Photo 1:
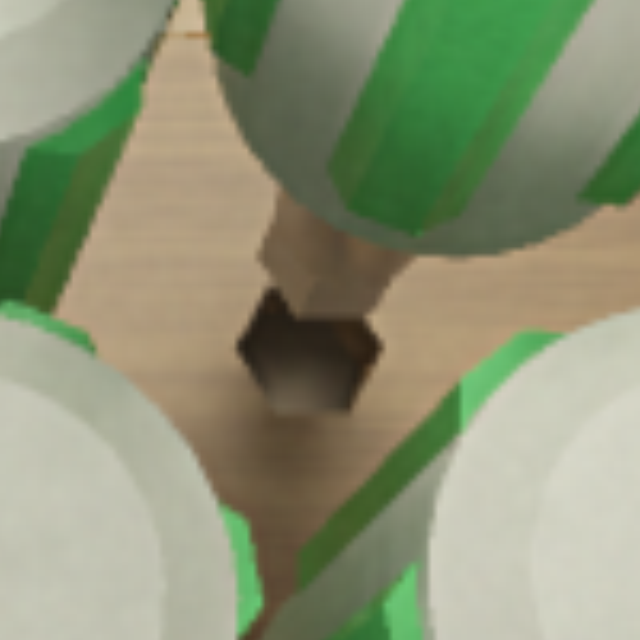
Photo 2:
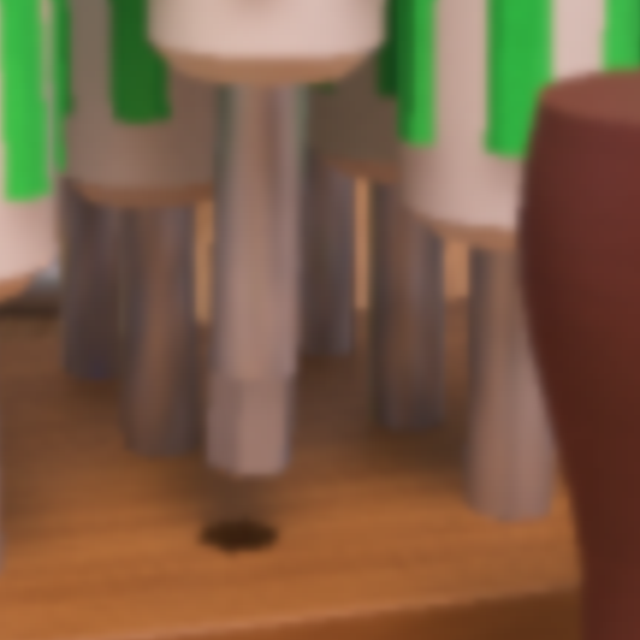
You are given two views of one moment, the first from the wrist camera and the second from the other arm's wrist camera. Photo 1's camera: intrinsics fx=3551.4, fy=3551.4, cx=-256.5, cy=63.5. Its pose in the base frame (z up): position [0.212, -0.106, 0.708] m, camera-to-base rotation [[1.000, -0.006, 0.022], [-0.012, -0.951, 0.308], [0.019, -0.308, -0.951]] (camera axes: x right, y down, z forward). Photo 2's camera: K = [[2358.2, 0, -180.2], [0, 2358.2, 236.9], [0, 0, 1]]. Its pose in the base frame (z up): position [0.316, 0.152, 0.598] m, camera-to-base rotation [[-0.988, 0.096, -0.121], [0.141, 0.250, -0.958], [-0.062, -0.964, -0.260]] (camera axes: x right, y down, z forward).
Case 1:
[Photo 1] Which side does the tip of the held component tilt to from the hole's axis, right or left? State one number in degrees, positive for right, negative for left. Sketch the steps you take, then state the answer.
Tip at (329, 257)
30 mm back along its center line: (406, 105)
If it were straight, that would be at (438, 99)
The difference has a component of 31.5 px left
At about 20.52 px/mm, that's 31.5 / 20.52 = 1.5 mm
Its tail end leans asin(1.5 / 30) = 3° that way, so its tip points right
Final answer: 3
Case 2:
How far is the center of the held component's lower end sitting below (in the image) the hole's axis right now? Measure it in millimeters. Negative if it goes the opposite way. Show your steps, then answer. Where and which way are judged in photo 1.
Tip at (329, 257), hole at (309, 347)
Gap along the axis ≈ 8.6 mm
Pushed straight in, it lands at (303, 294)
Its miss has a component of 53.0 px up in the image
Scale that way ≈ 16.6 px/mm
Offset = 53.0 / 16.6 = 3.2 mm
Final answer: -3.2
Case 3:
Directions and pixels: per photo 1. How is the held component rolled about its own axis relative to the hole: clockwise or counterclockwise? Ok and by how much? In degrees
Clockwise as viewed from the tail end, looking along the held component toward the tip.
1° clockwise
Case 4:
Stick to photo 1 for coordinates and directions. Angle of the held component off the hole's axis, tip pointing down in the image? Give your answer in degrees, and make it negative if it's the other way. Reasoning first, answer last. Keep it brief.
Tip at (329, 257)
30 mm back along its center line: (406, 105)
If it were straight, that would be at (438, 99)
The difference has a component of 6.3 px down in the image
At about 19.7 px/mm, that's 6.3 / 19.7 = 0.3 mm
Its tail end leans asin(0.3 / 30) = 1° that way, so its tip points up in the image
Final answer: -1
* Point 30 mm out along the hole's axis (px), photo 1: (410, 209)
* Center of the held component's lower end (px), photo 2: (249, 465)
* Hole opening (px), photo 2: (238, 536)
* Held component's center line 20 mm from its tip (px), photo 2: (255, 265)
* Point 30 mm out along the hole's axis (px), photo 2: (233, 243)
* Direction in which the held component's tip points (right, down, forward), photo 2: [0.01, 0.97, 0.24]
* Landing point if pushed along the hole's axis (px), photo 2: (250, 548)
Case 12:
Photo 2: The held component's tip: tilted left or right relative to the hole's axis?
Left
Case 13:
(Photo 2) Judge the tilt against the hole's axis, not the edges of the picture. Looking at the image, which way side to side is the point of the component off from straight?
Left
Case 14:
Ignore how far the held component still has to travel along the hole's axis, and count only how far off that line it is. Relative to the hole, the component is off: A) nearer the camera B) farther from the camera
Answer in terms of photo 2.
A
